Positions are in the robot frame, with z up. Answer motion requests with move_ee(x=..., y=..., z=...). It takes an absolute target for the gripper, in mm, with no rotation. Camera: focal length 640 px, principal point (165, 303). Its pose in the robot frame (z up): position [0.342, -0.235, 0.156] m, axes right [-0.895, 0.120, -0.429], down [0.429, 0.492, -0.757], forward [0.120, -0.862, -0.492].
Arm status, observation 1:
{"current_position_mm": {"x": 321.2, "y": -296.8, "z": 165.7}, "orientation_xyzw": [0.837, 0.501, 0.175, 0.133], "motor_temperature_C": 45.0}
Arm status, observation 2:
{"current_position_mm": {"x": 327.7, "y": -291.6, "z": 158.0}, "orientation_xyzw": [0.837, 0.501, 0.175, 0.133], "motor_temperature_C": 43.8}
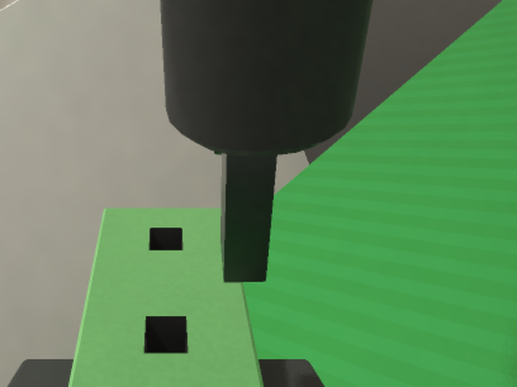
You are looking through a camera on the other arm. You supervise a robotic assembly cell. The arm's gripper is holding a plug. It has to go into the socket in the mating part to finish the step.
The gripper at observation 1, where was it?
{"x": 321.2, "y": -296.8, "z": 165.7}
